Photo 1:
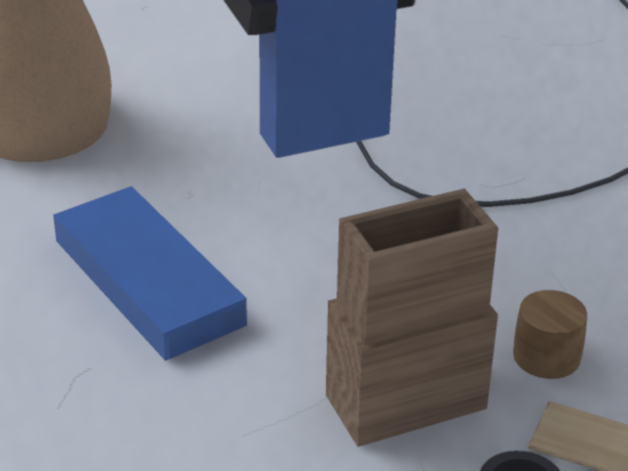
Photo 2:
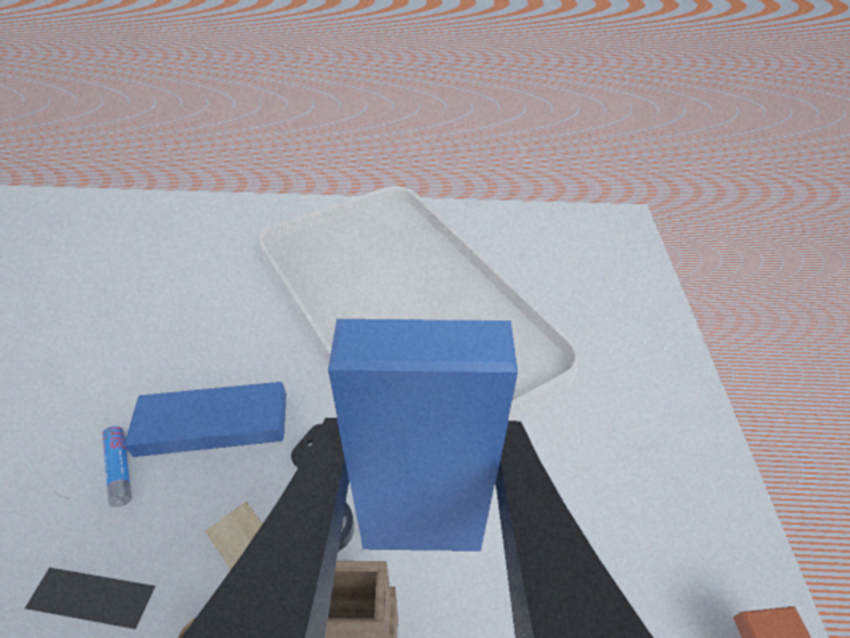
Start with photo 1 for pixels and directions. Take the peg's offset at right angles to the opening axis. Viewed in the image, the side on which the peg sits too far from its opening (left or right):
Left
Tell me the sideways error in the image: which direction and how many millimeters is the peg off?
Left, 27.1 mm
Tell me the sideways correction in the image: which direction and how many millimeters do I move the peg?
Right, 27.1 mm
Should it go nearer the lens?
No
